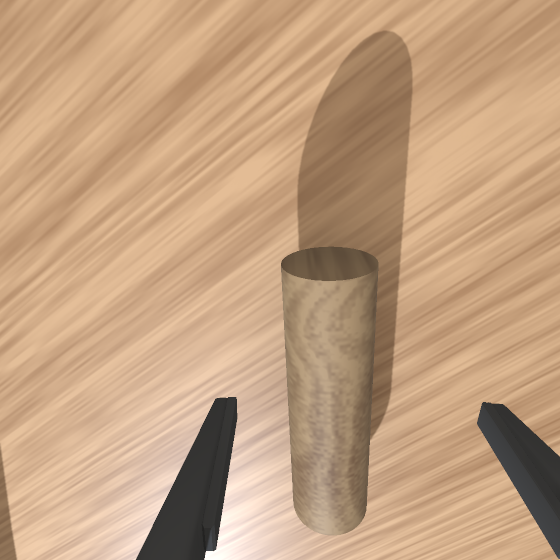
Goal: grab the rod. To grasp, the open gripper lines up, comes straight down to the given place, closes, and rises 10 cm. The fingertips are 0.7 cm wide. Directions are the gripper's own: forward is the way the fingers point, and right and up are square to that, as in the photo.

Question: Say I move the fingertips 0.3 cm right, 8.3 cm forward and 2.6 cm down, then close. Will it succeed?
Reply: Yes

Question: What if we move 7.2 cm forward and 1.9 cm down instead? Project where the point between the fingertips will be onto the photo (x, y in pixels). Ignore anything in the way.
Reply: [326, 329]

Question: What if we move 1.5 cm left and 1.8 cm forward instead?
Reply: [293, 365]

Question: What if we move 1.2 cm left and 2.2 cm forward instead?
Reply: [306, 358]

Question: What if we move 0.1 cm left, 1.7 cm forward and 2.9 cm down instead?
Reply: [338, 445]

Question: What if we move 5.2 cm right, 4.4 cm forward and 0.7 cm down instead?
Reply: [482, 342]

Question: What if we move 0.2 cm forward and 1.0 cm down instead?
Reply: [352, 435]
